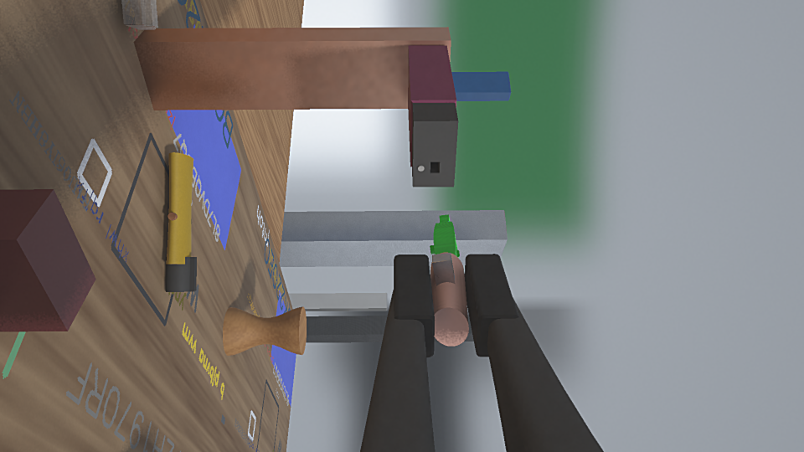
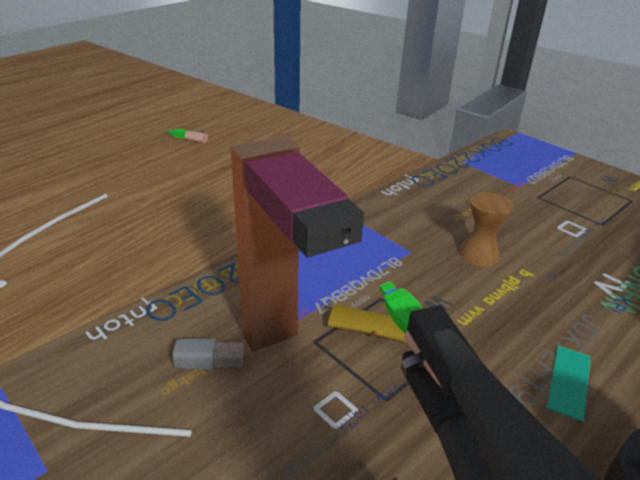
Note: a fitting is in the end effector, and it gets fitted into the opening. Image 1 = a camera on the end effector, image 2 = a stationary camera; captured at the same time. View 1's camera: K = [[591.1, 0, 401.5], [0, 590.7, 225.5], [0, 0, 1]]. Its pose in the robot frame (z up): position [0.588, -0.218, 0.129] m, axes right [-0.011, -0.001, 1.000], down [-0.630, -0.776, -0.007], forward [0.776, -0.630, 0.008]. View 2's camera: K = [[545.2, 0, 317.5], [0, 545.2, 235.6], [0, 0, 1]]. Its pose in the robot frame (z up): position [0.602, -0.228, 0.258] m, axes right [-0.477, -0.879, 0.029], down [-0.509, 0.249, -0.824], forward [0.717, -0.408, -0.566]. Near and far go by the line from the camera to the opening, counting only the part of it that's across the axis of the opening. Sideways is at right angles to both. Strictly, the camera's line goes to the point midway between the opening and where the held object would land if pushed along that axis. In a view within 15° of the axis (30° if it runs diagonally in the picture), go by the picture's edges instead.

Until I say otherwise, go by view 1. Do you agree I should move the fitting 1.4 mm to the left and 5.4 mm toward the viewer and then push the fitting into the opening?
Not yet. That move goes the wrong way. Swing the fitting's rear end 2° to the right and 4° away from the viewer, pivoting on its tip. Twist it 10° clockwise, as seen from its rear end. Move the fitting 1.4 mm to the left and 5.4 mm away from the viewer. Then slide it straight in.

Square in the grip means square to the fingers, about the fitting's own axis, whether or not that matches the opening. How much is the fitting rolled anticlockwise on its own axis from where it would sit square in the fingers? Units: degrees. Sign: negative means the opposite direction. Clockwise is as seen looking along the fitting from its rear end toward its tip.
10
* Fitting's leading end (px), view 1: (444, 220)
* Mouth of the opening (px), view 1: (434, 167)
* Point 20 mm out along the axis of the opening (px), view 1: (438, 205)
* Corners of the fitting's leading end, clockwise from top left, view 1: (439, 215), (448, 214), (450, 225), (441, 227)
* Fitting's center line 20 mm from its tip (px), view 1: (447, 267)
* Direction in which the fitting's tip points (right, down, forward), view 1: [0.03, -0.57, 0.82]
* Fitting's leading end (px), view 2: (385, 285)
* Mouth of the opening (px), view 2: (346, 231)
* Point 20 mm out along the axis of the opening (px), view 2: (375, 260)
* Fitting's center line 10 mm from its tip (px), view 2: (400, 305)
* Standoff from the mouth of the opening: 34.3 mm
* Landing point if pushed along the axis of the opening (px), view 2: (333, 233)
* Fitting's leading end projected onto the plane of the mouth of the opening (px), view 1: (437, 153)

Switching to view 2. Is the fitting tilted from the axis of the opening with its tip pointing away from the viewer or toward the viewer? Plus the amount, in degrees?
1° away
